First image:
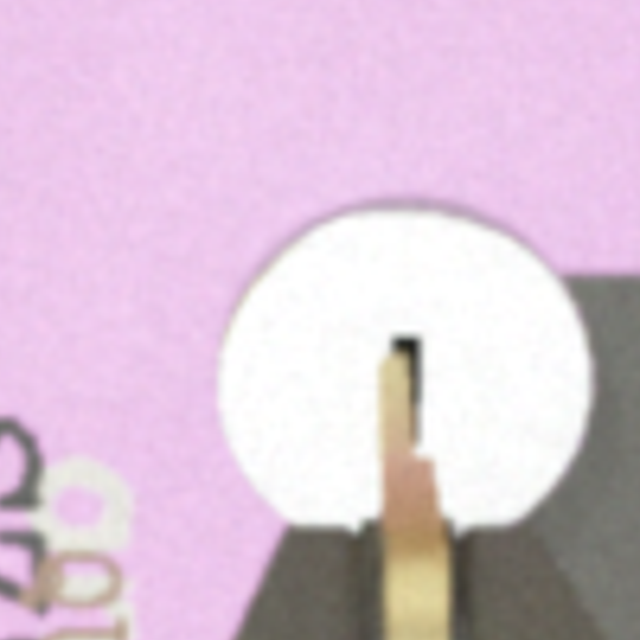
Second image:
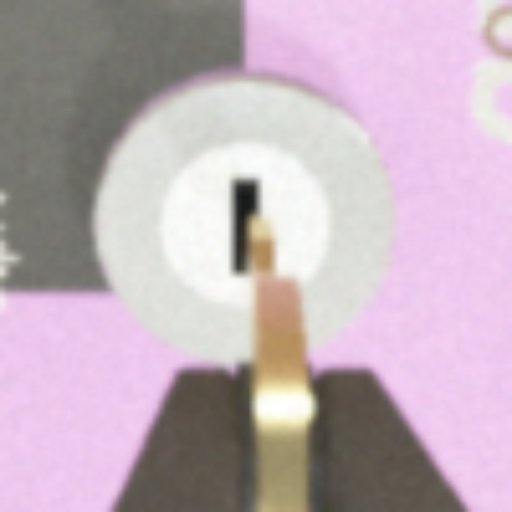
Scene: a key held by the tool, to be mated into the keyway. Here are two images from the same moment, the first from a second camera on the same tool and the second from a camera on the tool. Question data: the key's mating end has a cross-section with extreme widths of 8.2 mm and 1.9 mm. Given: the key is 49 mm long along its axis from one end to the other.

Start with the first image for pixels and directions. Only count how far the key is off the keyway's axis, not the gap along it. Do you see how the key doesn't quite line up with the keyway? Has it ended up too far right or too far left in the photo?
It's ended up too far left.

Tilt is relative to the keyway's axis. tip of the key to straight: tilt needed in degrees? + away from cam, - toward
-4°

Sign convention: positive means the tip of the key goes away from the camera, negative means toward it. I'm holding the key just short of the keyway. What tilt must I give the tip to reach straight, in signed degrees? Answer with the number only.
-4
